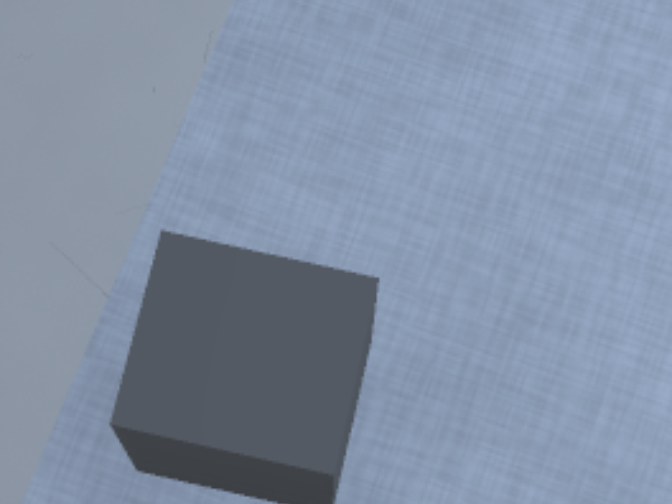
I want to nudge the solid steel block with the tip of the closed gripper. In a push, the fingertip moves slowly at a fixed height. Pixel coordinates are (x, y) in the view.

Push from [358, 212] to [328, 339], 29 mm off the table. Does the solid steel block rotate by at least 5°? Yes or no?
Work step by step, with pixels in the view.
In the view, it goes mostly down.
The center of mass is at [250, 380]. Projected to the push's height, it's at [251, 385].
The push's line passes right of the center of mass.
Pushing down, right of the center of mass, turns it clockwise.
Answer: Yes
